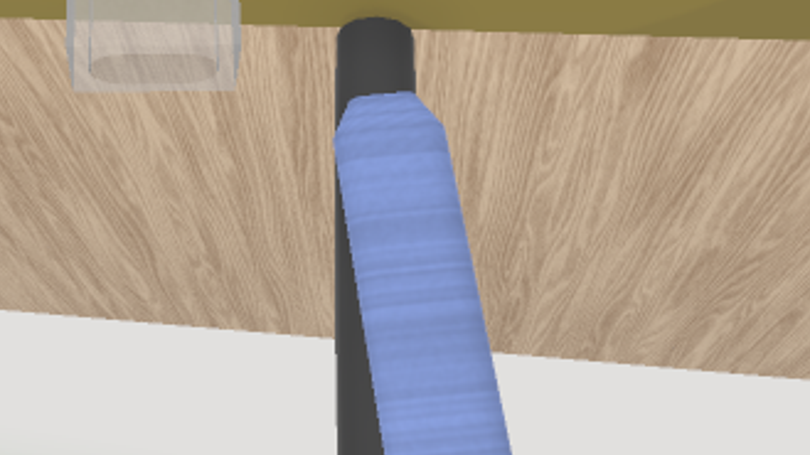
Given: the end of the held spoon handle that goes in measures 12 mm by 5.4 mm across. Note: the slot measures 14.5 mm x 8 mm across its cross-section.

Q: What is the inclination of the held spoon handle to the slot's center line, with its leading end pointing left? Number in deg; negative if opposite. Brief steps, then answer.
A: Leading end at [381, 98]
30 mm back along its center line: [435, 389]
If it were straight, that would be at [414, 387]
The difference has a component of 23.9 px right
At about 10.52 px/mm, that's 23.9 / 10.52 = 2.3 mm
Its tail end leans asin(2.3 / 30) = 4° that way, so its leading end points left
So: 4

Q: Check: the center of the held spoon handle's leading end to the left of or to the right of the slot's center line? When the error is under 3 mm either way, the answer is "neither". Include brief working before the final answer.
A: Leading end at [381, 98], slot at [153, 69]
Gap along the axis ≈ 4.6 mm
Pushed straight in, it lands at [377, 60]
Its miss has a component of 223.9 px right
Scale that way ≈ 9.07 px/mm
Offset = 223.9 / 9.07 = 24.7 mm
So: right

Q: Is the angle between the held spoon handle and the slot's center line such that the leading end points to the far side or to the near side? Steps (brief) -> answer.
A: If it were straight, the held spoon handle would be seen about 67° from end-on
It's seen about 73° from end-on
Its tail end leans 73 - 67 = 6° to the far side, so its leading end points to the near side
So: near side

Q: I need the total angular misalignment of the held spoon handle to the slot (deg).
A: 7
